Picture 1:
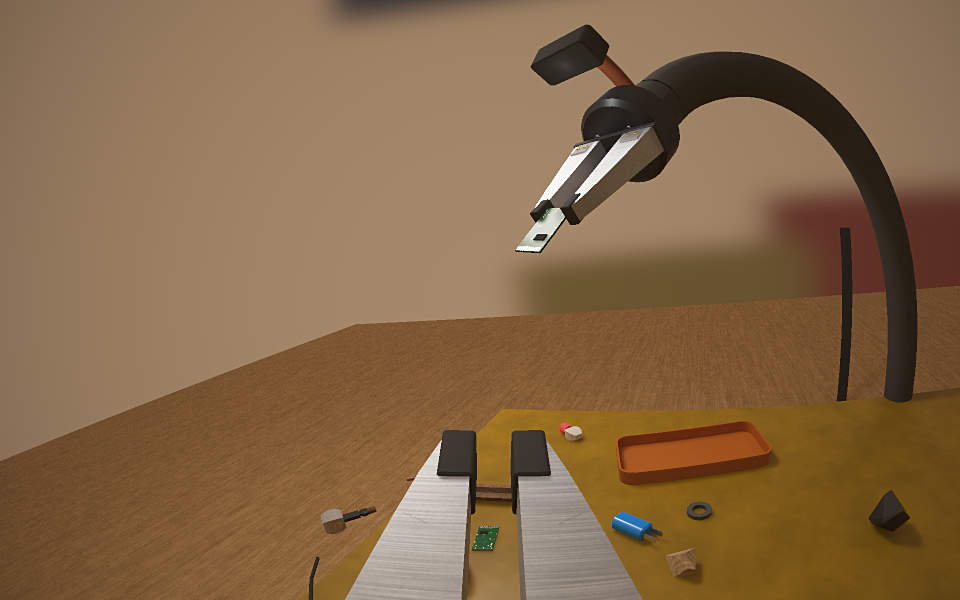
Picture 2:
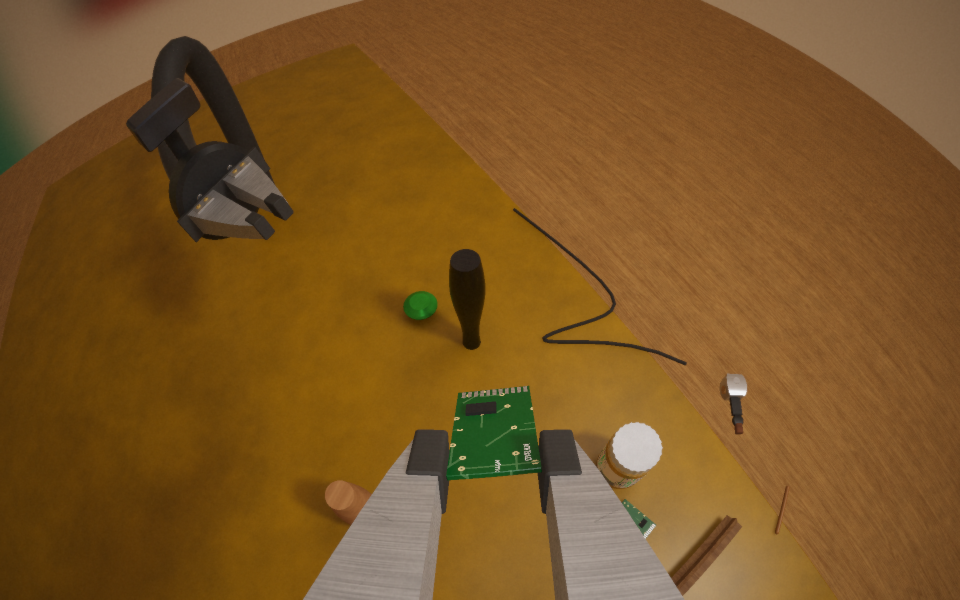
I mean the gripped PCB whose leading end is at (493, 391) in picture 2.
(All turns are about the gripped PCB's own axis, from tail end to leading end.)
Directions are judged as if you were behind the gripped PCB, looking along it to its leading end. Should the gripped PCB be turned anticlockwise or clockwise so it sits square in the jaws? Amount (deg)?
clockwise, 6.6°

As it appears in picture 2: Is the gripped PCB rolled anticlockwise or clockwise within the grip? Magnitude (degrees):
anticlockwise, 6.6°

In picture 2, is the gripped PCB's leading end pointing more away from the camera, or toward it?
away

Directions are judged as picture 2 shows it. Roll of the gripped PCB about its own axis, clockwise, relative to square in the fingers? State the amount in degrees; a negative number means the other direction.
-6.6
